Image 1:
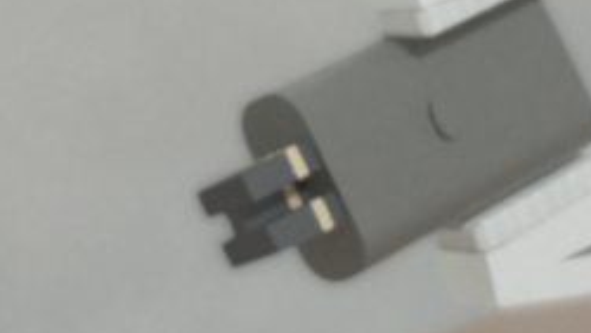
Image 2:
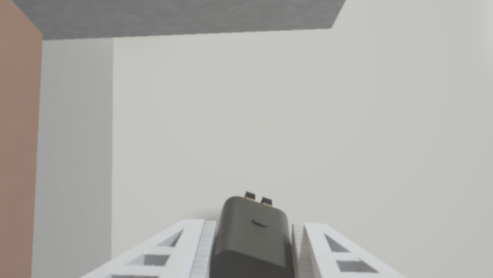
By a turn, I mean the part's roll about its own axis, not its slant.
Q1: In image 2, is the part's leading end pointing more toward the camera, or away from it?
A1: Away
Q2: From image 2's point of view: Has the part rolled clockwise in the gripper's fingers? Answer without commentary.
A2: Yes
